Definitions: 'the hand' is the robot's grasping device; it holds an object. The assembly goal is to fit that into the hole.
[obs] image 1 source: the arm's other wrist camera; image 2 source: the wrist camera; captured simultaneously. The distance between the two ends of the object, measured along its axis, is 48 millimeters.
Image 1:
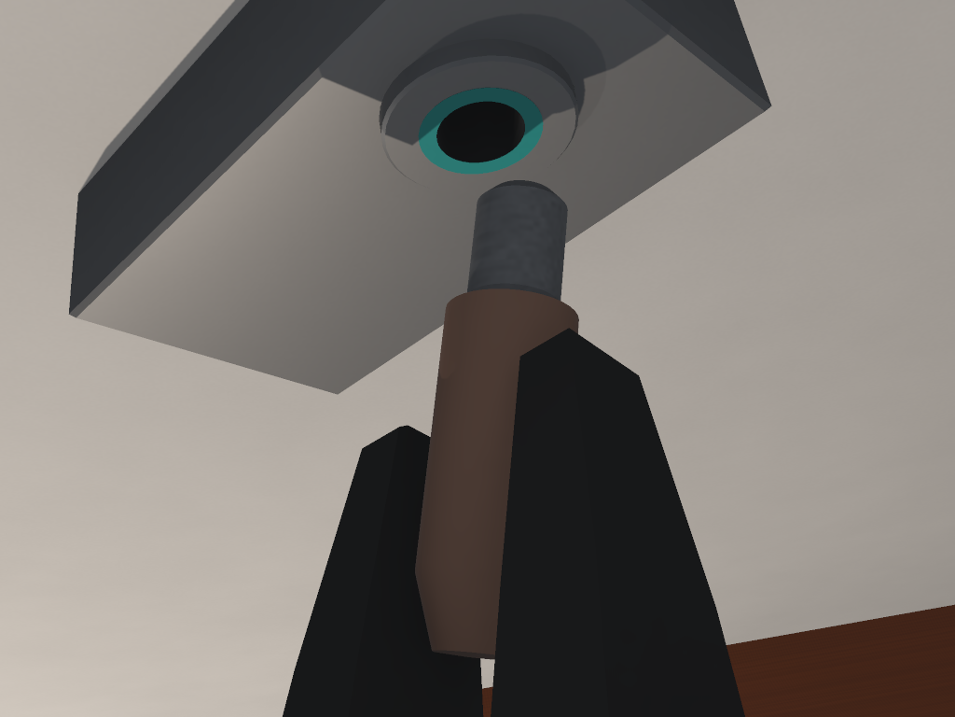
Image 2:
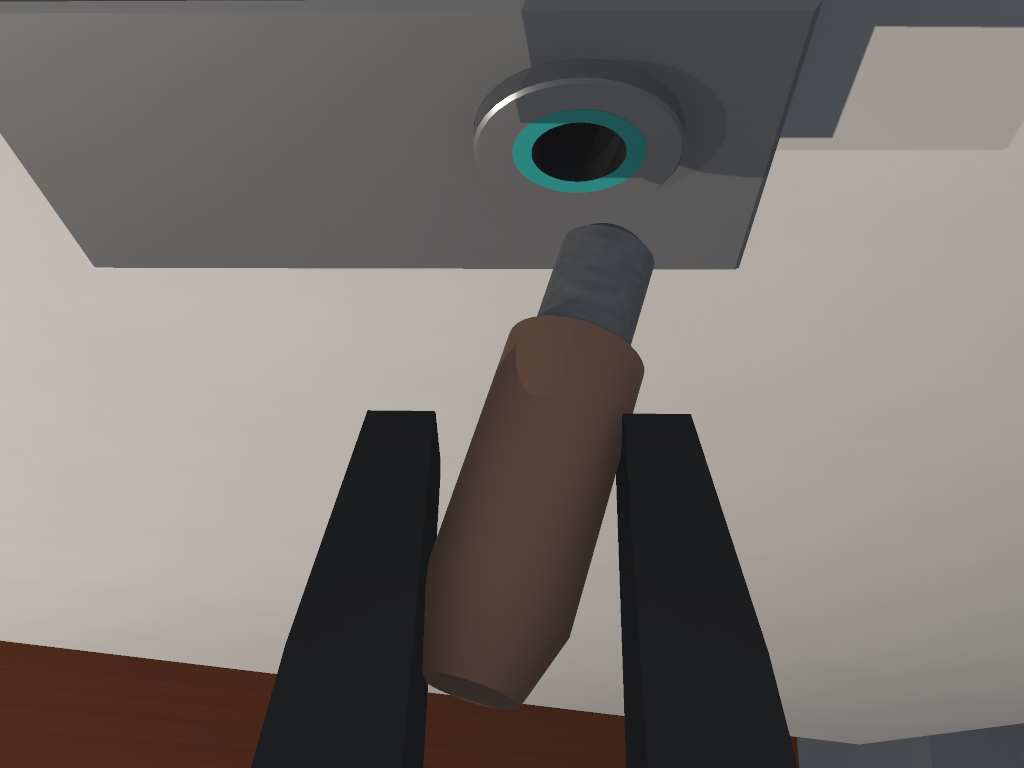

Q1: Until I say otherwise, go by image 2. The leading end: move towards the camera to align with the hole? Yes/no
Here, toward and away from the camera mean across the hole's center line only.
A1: Yes
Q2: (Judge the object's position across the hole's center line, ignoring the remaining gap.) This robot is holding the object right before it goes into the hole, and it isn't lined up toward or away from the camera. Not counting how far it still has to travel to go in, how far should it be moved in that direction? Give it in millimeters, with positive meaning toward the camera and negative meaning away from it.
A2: +1.4 mm
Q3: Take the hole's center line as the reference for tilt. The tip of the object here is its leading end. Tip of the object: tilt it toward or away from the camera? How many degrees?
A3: Toward, 4°
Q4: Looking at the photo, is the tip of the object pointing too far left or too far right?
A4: It's pointing too far right.
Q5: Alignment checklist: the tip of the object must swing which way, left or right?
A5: left
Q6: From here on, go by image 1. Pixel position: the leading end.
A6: [523, 196]
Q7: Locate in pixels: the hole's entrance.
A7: [480, 132]
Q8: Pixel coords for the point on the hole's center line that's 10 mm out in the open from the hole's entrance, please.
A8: [492, 202]
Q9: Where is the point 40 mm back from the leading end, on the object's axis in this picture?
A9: [488, 568]
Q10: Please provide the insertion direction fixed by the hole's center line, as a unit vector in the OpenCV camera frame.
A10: [-0.13, -0.87, 0.48]
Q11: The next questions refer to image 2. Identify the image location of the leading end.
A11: [611, 243]
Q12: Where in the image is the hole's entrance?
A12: [578, 152]
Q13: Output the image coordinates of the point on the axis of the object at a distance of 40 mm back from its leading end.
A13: [497, 603]
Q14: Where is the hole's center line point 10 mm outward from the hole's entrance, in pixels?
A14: [579, 231]
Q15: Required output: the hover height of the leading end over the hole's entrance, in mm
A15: 10.7 mm
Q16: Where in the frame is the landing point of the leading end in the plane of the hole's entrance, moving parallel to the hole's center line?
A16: [609, 160]
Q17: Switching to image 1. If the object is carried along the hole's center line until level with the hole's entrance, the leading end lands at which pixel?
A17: [509, 121]
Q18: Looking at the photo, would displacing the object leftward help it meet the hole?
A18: Yes
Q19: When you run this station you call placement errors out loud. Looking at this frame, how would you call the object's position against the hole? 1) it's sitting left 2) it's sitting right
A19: 2
